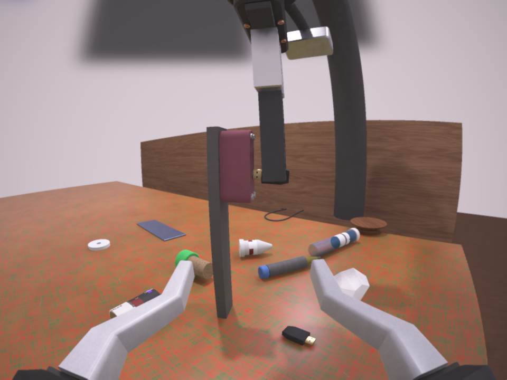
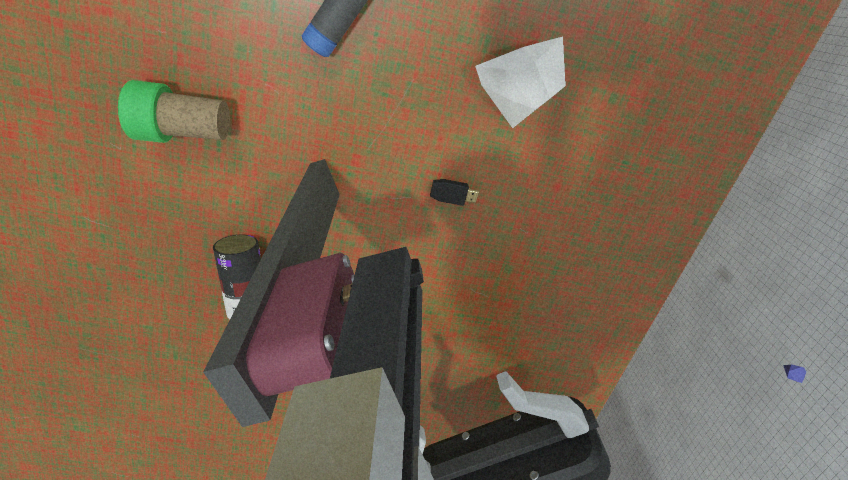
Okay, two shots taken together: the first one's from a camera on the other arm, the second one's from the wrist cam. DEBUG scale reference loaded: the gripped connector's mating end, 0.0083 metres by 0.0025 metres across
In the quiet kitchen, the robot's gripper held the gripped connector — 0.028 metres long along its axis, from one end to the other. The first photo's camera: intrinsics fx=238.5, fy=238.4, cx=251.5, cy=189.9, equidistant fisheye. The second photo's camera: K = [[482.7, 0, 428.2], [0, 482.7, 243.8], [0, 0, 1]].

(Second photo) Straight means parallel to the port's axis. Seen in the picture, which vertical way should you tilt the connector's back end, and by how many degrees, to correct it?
Down, 2°
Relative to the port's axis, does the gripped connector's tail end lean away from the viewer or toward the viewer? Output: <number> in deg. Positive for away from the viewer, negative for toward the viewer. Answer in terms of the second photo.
2
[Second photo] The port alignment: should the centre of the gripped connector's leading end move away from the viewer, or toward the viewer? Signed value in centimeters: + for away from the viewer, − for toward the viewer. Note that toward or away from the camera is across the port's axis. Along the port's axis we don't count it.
-0.06
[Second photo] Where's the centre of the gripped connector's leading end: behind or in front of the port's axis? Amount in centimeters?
0.06 cm behind
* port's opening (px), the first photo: (252, 173)
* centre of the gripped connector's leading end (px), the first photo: (253, 174)
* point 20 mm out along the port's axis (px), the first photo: (278, 173)
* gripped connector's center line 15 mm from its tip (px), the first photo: (272, 175)
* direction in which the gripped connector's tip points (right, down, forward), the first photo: [-0.99, -0.07, 0.15]
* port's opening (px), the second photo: (342, 296)
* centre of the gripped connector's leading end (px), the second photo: (343, 294)
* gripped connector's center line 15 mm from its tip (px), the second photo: (384, 281)
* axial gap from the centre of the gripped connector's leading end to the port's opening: 0.04 cm
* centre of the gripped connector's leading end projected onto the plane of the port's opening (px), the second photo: (342, 294)
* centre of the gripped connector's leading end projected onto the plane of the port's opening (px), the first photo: (252, 174)
